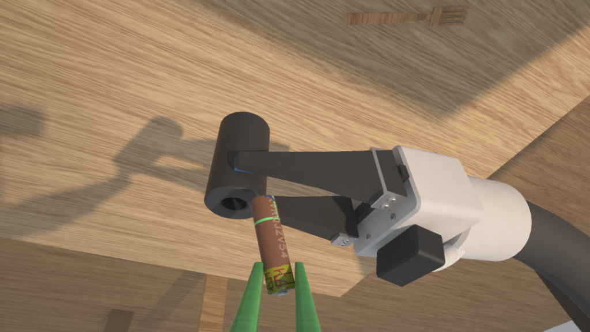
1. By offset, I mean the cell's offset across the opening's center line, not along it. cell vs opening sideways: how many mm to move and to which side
17 mm, left
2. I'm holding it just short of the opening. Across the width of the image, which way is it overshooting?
To the right.
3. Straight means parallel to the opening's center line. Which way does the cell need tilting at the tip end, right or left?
Right
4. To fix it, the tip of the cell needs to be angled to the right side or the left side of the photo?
It needs to be angled to the right side.
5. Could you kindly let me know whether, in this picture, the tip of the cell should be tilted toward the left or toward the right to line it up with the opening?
The tip should be tilted toward the right.
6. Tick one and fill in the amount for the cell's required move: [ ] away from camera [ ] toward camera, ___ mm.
Away from camera, 28 mm
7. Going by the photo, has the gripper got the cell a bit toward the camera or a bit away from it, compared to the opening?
A bit toward the camera, 28 mm.
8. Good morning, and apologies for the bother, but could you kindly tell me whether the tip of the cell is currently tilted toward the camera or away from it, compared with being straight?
Toward
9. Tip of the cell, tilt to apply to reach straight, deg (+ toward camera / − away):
-9.7°
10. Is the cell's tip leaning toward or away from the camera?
It's leaning toward the camera.
